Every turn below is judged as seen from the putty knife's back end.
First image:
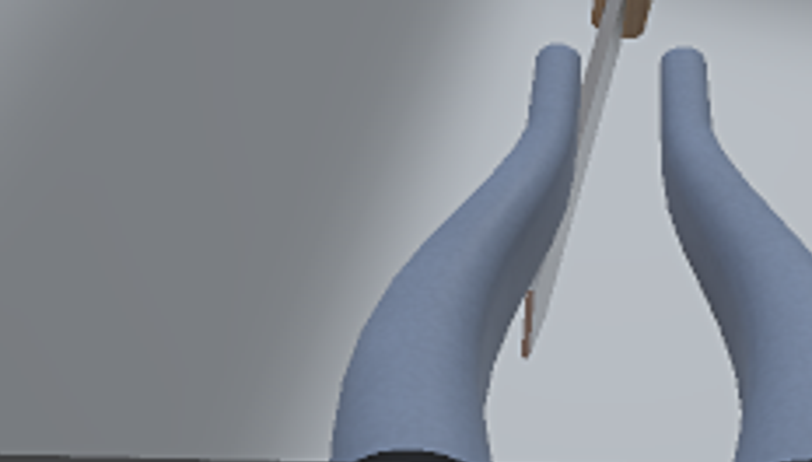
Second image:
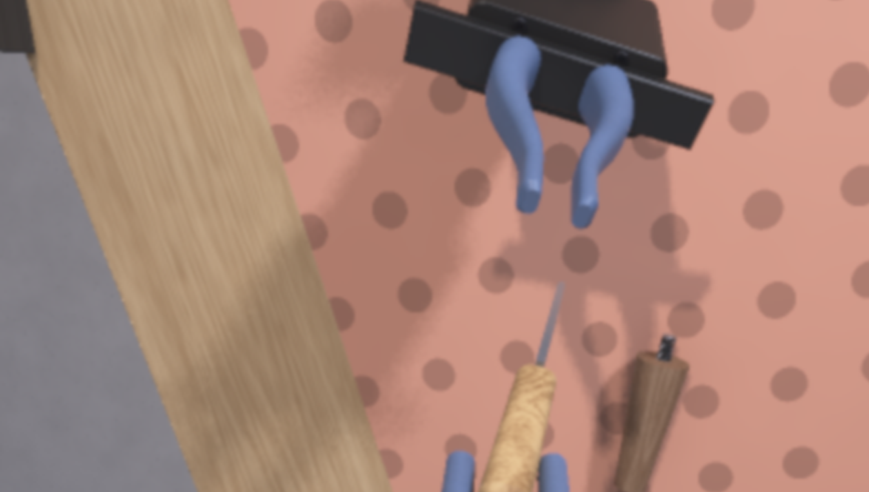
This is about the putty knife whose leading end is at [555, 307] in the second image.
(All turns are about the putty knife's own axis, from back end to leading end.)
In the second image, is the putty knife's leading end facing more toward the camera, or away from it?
away
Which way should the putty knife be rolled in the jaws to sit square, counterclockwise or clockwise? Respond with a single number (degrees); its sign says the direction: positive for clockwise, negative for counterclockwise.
-11
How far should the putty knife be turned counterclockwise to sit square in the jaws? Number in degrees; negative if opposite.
+11
